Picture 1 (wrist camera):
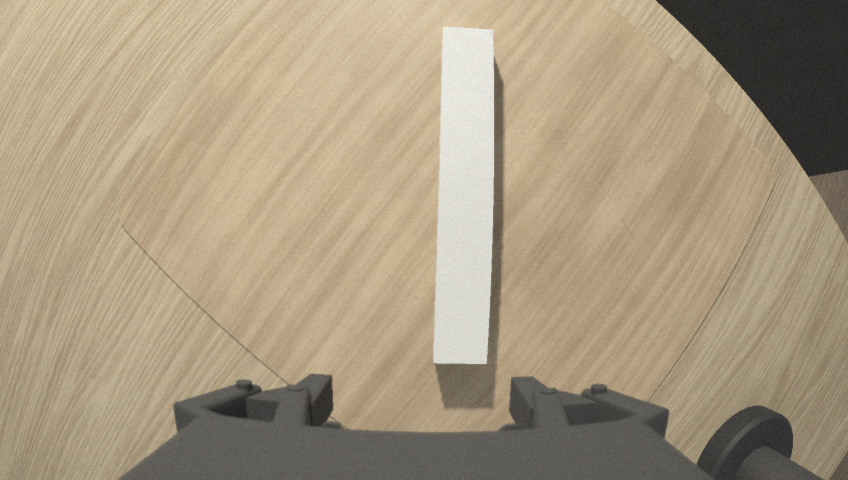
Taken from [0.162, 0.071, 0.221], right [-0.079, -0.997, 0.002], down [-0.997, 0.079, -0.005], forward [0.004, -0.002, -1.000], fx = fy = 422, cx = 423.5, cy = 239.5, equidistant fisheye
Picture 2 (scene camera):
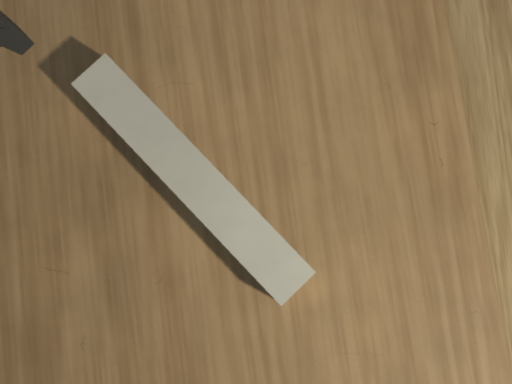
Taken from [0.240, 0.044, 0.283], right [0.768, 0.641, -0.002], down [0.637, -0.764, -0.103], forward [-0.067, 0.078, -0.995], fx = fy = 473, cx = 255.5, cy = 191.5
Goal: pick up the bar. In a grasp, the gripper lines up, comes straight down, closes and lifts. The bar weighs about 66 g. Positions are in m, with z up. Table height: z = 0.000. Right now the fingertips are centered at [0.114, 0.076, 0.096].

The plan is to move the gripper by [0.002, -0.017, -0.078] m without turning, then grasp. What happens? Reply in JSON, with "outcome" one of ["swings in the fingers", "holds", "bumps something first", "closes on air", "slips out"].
{"outcome": "closes on air"}

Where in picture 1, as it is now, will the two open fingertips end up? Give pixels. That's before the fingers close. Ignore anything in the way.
[399, 332] and [512, 332]
